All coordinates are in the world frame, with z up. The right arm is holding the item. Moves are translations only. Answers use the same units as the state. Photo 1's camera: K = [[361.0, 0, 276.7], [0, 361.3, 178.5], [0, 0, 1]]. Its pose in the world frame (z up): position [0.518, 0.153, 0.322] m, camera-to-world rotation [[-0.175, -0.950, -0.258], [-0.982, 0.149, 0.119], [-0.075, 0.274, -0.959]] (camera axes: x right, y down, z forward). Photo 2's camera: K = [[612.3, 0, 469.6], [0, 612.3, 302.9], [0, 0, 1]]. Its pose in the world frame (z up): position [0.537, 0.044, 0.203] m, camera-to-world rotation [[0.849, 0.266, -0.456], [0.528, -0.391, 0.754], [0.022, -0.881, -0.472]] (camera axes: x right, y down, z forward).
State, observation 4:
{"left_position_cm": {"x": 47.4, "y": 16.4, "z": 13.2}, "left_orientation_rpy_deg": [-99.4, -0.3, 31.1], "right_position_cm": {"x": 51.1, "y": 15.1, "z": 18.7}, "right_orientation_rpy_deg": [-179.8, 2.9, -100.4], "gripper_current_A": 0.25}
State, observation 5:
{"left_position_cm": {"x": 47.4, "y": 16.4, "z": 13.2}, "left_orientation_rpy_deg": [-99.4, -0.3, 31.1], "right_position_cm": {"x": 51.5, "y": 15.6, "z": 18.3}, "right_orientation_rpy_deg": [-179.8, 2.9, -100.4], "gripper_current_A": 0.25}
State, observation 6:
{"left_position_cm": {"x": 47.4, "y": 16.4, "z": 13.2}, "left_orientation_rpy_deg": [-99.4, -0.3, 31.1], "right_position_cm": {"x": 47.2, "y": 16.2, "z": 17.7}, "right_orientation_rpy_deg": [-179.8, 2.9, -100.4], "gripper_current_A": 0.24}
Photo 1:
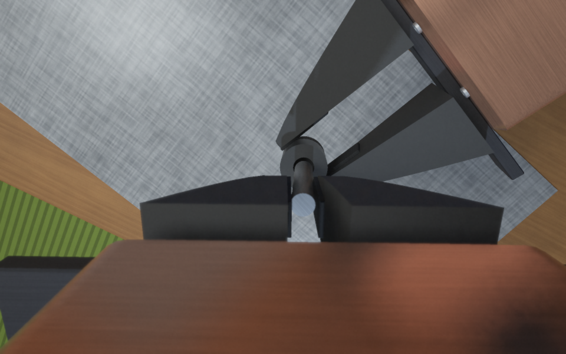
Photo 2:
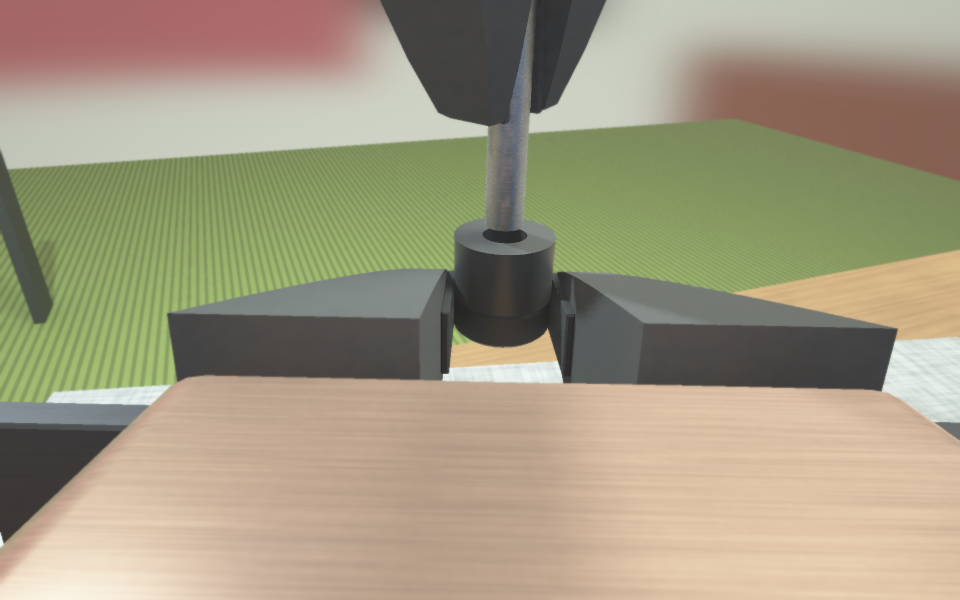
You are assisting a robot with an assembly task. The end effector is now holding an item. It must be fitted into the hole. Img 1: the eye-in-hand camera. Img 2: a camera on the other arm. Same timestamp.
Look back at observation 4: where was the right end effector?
{"x": 51.1, "y": 15.1, "z": 18.7}
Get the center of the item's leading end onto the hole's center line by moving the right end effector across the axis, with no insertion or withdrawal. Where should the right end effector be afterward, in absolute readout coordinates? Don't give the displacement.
{"x": 47.2, "y": 16.2, "z": 17.7}
